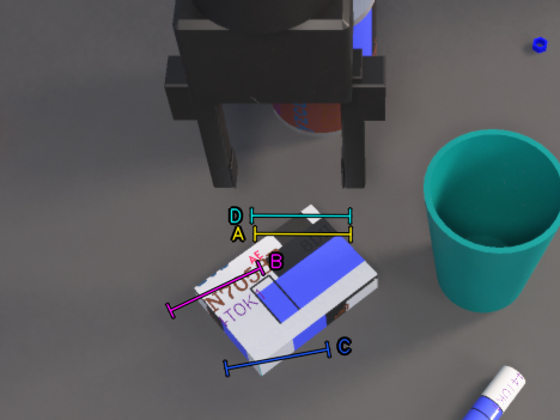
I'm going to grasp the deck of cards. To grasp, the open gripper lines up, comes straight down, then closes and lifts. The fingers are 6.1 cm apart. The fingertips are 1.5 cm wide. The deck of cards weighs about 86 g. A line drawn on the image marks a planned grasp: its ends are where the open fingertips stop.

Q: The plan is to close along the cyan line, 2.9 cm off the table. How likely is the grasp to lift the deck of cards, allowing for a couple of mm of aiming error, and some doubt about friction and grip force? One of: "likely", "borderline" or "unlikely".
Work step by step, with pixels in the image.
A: Open fingertips: (251, 215) and (350, 216)
Way in: clear.
Between the pads: nothing. They close 1.0 cm short of it.
Answer: unlikely
